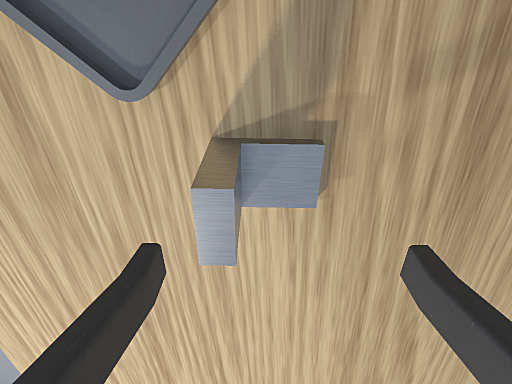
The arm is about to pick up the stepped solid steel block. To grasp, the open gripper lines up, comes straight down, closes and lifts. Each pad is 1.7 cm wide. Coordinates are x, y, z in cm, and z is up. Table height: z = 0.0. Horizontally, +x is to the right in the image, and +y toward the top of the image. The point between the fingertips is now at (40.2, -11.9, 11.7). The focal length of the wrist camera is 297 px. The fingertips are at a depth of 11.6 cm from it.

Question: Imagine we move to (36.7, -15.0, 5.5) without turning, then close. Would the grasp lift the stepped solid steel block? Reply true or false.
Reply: true

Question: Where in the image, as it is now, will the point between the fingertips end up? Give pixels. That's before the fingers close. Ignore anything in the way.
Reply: (217, 227)

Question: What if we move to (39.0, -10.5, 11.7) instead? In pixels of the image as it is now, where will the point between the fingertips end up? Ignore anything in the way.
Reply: (252, 231)

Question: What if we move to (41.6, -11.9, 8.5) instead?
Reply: (307, 215)

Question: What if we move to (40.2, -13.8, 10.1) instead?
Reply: (279, 266)

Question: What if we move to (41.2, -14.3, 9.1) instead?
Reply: (297, 260)
